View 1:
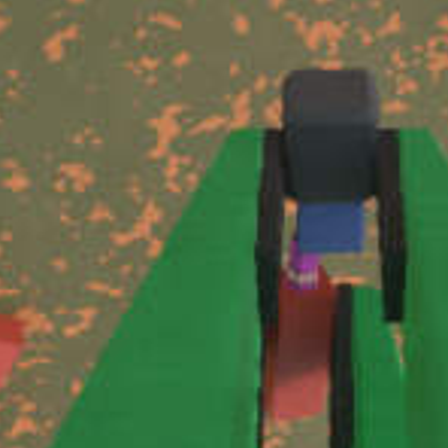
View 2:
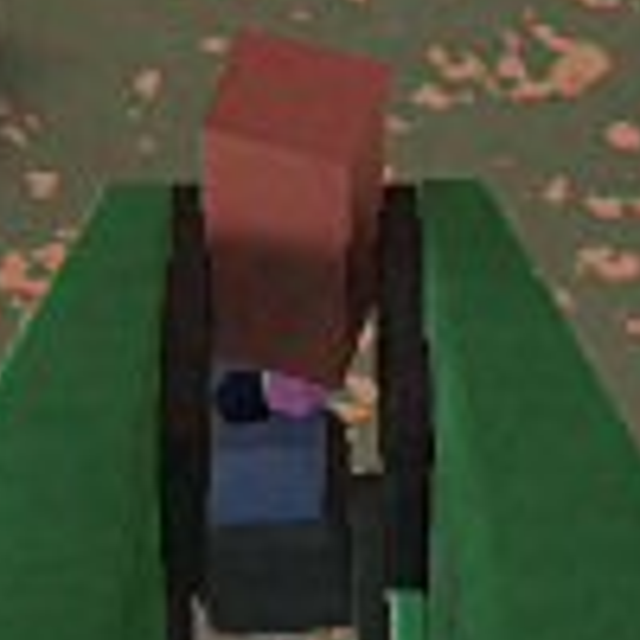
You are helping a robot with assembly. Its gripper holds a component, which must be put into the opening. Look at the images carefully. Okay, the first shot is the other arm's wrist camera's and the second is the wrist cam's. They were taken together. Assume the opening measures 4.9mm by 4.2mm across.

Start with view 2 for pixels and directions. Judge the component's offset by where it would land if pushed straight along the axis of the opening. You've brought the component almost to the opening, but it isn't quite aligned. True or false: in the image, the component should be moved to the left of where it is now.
True
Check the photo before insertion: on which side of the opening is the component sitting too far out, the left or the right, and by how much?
The right, 3 mm
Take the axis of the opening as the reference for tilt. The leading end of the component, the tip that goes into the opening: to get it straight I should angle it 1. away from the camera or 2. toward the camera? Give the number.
2
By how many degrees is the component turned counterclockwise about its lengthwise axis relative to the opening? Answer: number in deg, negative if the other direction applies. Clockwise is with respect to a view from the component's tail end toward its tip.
-19
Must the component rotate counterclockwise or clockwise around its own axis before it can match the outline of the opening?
Counterclockwise
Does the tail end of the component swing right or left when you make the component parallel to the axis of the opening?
Left
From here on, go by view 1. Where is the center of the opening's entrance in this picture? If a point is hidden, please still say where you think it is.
(329, 232)
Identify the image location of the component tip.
(306, 236)
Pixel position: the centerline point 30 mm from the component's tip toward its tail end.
(291, 389)
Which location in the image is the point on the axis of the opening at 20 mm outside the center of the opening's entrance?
(330, 331)
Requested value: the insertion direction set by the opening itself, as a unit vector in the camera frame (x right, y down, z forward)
[0.01, -0.75, -0.67]
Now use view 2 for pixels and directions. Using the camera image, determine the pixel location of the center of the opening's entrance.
(246, 397)
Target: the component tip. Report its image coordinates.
(295, 388)
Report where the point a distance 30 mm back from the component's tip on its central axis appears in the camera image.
(294, 125)
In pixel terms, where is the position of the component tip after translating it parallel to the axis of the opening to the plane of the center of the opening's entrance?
(295, 393)
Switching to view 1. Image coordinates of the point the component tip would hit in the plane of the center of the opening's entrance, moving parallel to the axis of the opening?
(306, 233)
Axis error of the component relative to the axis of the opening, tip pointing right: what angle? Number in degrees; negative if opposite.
6
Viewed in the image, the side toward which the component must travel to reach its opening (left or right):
Right
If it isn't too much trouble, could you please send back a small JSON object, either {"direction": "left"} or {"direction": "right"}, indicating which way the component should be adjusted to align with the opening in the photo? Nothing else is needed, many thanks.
{"direction": "right"}
